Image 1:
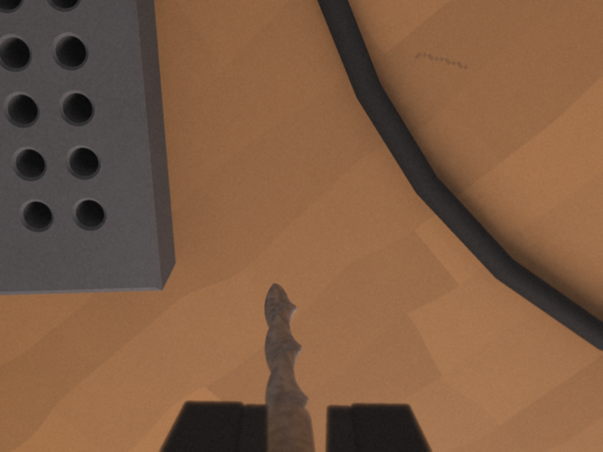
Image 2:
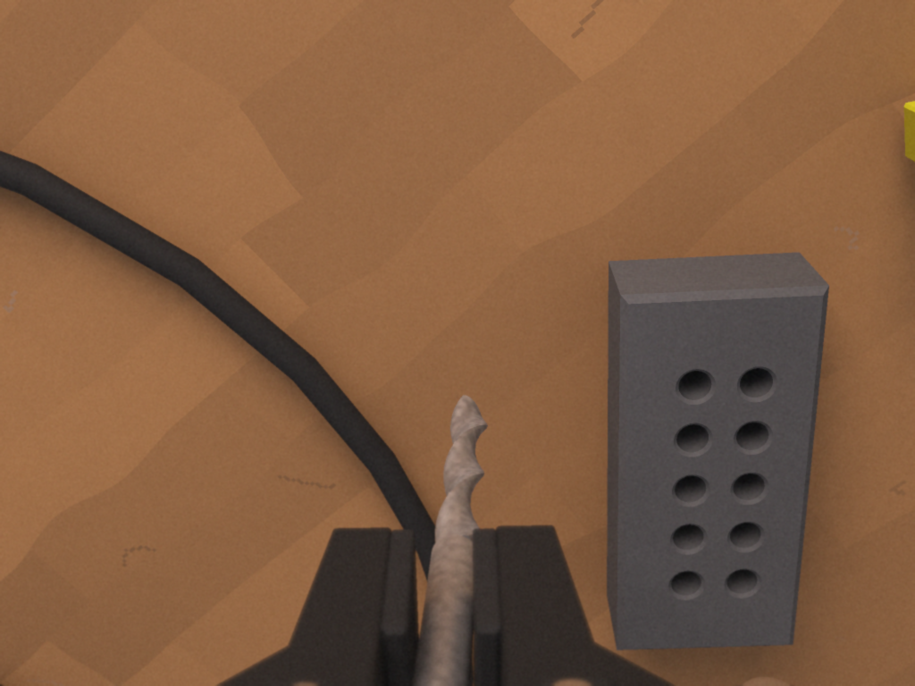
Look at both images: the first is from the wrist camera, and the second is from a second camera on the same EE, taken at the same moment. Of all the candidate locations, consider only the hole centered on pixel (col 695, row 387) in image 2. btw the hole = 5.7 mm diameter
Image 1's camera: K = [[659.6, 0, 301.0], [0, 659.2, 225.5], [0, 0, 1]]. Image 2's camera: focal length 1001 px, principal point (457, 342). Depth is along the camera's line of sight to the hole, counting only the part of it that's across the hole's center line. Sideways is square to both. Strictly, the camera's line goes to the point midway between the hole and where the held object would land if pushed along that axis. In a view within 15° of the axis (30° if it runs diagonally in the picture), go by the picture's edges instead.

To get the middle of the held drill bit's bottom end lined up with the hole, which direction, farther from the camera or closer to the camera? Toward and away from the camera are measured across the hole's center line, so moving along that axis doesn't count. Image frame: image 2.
Farther
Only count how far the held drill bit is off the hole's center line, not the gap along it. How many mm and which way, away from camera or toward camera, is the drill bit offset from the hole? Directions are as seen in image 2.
16.7 mm toward the camera.
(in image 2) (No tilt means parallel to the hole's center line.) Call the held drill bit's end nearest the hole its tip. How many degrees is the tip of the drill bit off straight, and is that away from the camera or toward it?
2°, away from the camera
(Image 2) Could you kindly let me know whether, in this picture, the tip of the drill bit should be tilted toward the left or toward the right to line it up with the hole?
The tip should be tilted toward the left.
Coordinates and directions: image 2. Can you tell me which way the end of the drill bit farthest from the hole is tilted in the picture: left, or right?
Left
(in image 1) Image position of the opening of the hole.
(89, 214)
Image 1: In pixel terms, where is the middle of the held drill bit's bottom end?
(280, 296)
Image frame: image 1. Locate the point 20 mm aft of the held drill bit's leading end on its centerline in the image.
(283, 352)
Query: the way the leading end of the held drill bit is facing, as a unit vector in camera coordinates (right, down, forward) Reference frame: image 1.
[-0.06, -0.30, 0.95]
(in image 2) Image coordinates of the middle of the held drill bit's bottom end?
(470, 410)
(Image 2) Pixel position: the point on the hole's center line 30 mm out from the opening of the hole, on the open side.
(735, 478)
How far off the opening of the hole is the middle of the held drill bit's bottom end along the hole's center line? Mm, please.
23.4 mm
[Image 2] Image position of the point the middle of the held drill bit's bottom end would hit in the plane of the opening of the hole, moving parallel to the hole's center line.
(471, 346)
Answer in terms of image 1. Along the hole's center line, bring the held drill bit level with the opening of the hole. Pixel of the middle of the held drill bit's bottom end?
(281, 253)
